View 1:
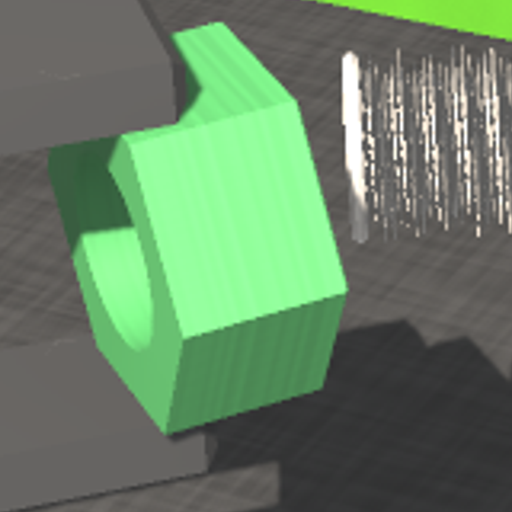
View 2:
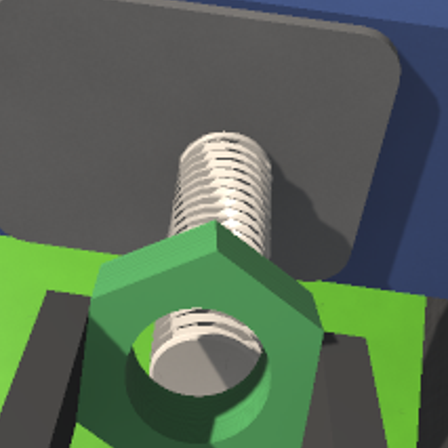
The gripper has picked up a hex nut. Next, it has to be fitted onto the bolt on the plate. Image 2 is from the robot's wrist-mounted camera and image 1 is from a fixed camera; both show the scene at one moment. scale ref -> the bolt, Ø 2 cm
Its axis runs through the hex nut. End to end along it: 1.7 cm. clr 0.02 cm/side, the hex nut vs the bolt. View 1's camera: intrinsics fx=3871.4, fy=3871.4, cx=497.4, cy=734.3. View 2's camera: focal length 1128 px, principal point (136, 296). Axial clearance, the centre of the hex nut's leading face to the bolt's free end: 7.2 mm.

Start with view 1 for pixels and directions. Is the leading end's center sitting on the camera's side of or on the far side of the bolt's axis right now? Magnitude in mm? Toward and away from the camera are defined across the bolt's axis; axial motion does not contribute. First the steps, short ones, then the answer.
View 1: leading end at (274, 205), bolt at (347, 148)
View 2: leading end at (197, 335), bolt at (206, 378)
Let g be the gap along the axis, d the offset away from view 1's camera, and s the offset downward in view 1
s ≈ 5.3 mm
In view 1 it looks 7.5 mm out along the axis: 1.0 g - 0.02 d = 7.5
In view 2 it looks -6.5 mm out along the axis: 0.71 g + 0.64 d - 0.3 s = -6.5
Solving: g = 7.2 mm, d = -15.6 mm
So: Camera's side, 15.6 mm
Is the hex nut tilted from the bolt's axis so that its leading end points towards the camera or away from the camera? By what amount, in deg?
Away, 20 degrees
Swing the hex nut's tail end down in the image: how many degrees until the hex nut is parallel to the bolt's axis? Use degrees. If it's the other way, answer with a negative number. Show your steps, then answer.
Leading end at (274, 205)
10 mm back along its center line: (179, 232)
If it were straight, that would be at (172, 211)
The difference has a component of 20.9 px down in the image
At about 10.32 px/mm, that's 20.9 / 10.32 = 2.0 mm
Its tail end leans asin(2.0 / 10) = 12° that way, so its leading end points up in the image
So: -12
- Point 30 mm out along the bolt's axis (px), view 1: (53, 163)
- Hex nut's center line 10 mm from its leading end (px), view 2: (197, 359)
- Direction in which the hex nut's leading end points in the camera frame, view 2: [0.05, -0.31, 0.95]
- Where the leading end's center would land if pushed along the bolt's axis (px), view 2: (200, 303)
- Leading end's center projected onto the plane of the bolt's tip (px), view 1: (347, 202)
